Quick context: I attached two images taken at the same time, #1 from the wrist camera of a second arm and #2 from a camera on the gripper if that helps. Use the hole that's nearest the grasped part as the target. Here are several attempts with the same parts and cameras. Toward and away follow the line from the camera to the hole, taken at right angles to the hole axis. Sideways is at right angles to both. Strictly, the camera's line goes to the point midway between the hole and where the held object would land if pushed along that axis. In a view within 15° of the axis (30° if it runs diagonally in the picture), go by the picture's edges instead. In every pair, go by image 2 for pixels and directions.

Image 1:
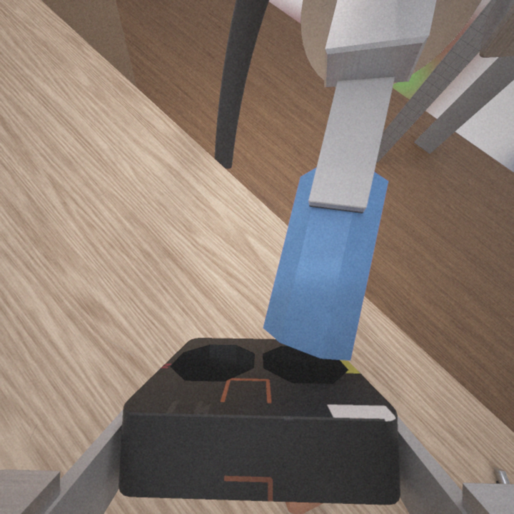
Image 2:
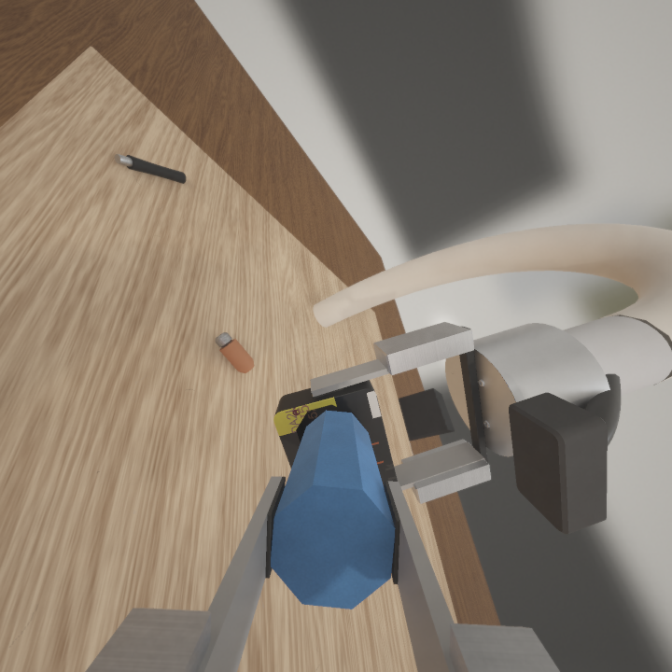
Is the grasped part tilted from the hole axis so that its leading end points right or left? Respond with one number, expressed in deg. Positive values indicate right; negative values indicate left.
3.5
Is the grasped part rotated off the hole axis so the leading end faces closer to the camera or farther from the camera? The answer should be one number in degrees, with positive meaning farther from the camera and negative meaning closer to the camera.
13.4
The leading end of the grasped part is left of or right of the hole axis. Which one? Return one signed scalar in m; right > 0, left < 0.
0.0048
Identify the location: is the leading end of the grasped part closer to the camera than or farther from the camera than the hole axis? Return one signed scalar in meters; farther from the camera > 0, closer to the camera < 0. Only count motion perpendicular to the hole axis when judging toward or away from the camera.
-0.0014
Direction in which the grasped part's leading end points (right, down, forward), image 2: [0.02, -0.02, 1.00]
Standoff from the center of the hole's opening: 0.0120 m

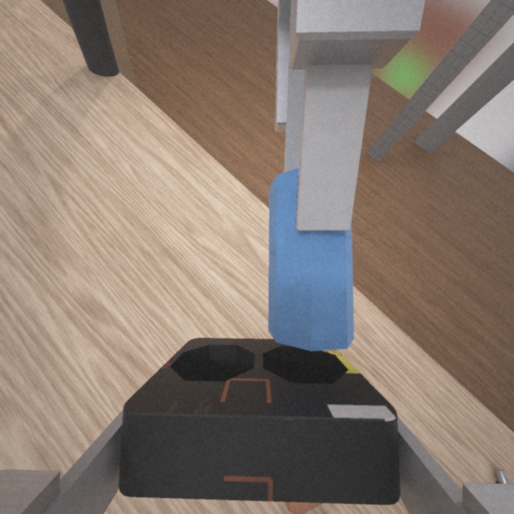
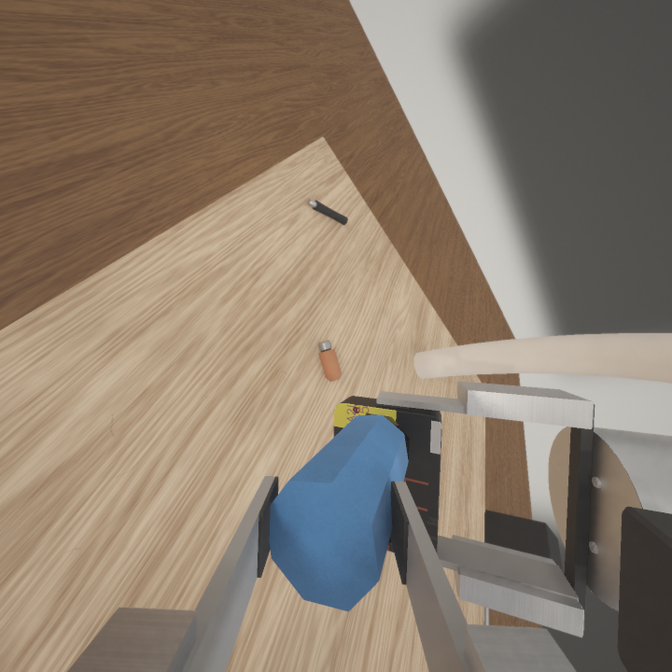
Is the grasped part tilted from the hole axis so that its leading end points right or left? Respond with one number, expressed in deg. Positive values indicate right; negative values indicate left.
0.0
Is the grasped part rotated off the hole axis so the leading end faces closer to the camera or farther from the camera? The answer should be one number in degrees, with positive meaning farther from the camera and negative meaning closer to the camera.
0.0
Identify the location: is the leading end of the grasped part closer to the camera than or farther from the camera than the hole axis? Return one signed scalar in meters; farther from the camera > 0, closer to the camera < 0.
-0.0032
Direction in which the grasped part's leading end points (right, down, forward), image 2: [0.37, 0.01, 0.93]
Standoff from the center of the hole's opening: 0.0125 m

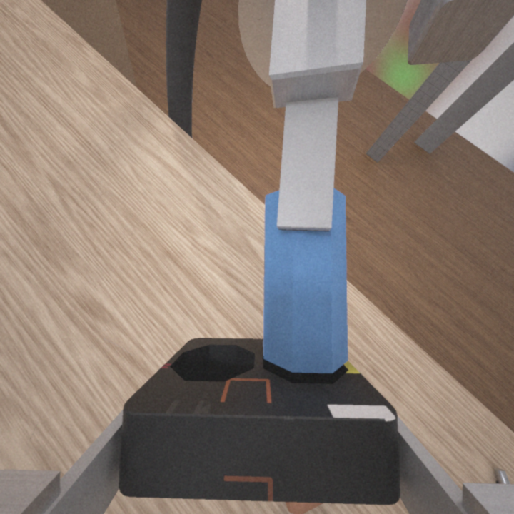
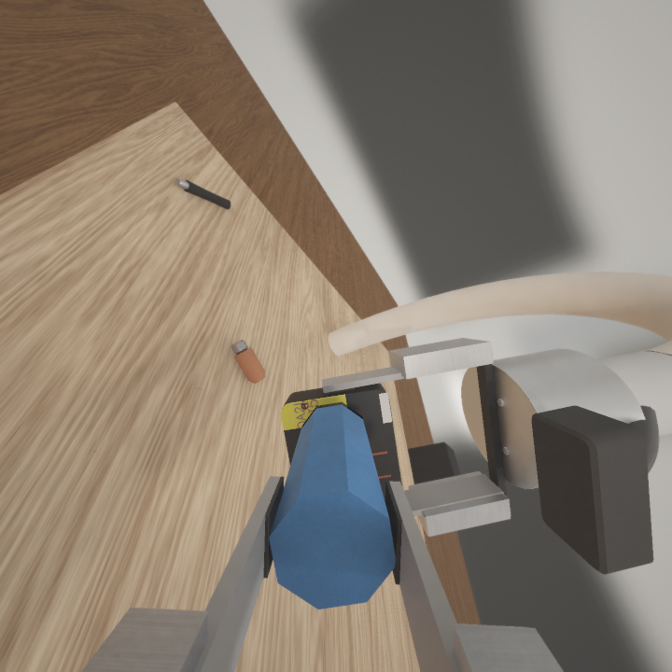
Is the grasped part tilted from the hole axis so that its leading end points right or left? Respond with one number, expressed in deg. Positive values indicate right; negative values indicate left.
-0.4
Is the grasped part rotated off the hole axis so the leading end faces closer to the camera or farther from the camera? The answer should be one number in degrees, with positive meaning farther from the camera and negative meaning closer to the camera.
0.2
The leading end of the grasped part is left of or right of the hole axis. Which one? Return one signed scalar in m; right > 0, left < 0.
0.0000
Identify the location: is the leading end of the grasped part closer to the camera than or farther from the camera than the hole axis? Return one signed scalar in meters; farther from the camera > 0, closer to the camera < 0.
0.0000
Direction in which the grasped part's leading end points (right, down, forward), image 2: [0.00, -0.08, 1.00]
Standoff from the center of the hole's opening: 0.0040 m
